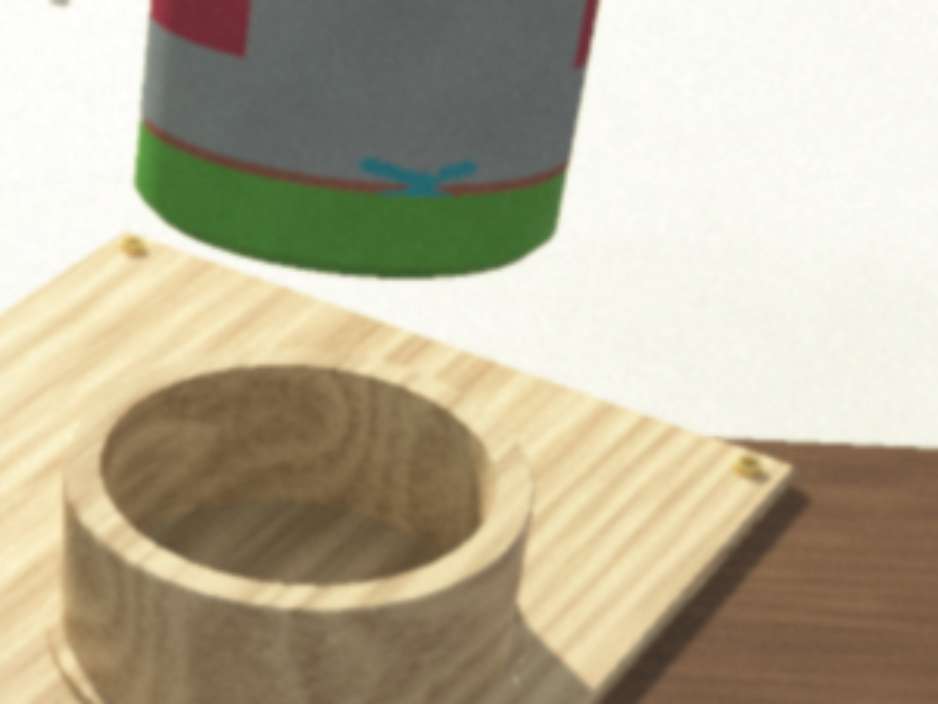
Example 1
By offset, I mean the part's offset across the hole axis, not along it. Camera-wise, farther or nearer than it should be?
Nearer
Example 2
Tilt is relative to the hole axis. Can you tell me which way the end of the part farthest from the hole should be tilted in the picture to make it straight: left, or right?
Left
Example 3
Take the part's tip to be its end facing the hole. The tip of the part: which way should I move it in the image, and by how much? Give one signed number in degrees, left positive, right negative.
-2°
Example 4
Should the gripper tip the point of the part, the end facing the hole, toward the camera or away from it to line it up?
Away from it
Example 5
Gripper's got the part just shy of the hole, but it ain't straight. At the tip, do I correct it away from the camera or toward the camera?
Away
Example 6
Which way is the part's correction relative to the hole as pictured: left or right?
Left
